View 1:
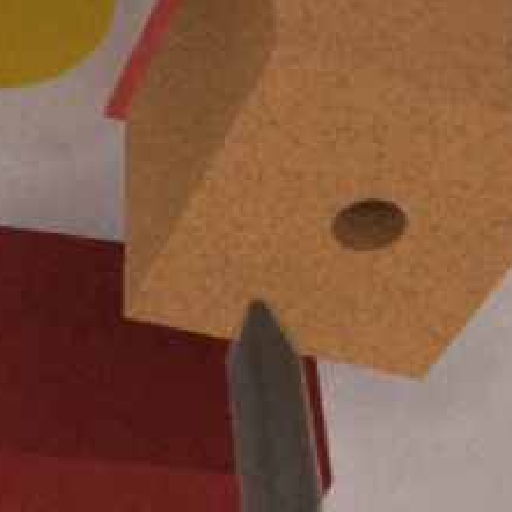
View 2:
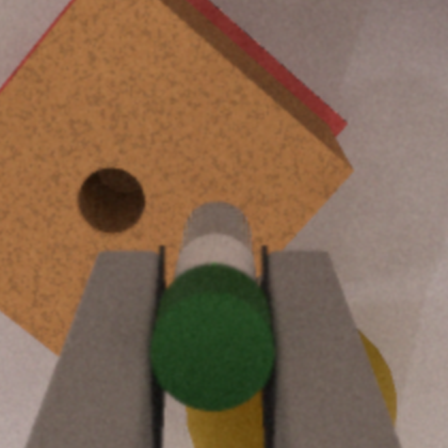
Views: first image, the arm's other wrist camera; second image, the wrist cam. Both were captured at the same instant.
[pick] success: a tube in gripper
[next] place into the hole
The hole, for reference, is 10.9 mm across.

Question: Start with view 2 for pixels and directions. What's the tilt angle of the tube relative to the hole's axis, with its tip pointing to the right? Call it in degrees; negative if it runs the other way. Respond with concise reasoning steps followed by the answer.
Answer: Tip at (217, 223)
50 mm back along its center line: (214, 301)
If it were straight, that would be at (219, 327)
The difference has a component of 4.7 px to the left
At about 8.7 px/mm, that's 4.7 / 8.7 = 0.5 mm
Its tail end leans asin(0.5 / 50) = 1° that way, so its tip points to the right
So: 1
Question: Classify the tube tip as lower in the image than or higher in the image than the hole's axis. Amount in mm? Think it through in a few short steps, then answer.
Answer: Tip at (217, 223), hole at (111, 201)
Gap along the axis ≈ 8.8 mm
Pushed straight in, it lands at (217, 210)
Its miss has a component of 9.7 px toward the bottom of the picture
Scale that way ≈ 6.05 px/mm
Offset = 9.7 / 6.05 = 1.6 mm
So: Lower, 1.6 mm
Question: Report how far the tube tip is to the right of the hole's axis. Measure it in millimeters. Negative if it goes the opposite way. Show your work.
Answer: Tip at (217, 223), hole at (111, 201)
Gap along the axis ≈ 8.8 mm
Pushed straight in, it lands at (217, 210)
Its miss has a component of 105.9 px to the right
Scale that way ≈ 6.19 px/mm
Offset = 105.9 / 6.19 = 17.1 mm
So: 17.1
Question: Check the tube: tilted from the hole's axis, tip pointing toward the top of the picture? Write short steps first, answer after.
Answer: Tip at (217, 223)
50 mm back along its center line: (214, 301)
If it were straight, that would be at (219, 327)
The difference has a component of 25.2 px toward the top of the picture
At about 8.27 px/mm, that's 25.2 / 8.27 = 3.0 mm
Its tail end leans asin(3.0 / 50) = 3° that way, so its tip points toward the bottom of the picture
So: No
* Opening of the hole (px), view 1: (369, 227)
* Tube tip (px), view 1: (256, 300)
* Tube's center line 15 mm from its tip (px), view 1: (268, 395)
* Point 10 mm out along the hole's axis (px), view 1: (379, 282)
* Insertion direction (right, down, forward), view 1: [-0.09, -0.59, 0.81]
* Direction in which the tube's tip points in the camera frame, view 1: [-0.12, -0.63, 0.77]
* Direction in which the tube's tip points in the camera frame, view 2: [0.01, -0.24, 0.97]
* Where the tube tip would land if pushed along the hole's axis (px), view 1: (252, 251)
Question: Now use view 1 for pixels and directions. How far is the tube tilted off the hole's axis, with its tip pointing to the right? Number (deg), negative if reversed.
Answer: -1
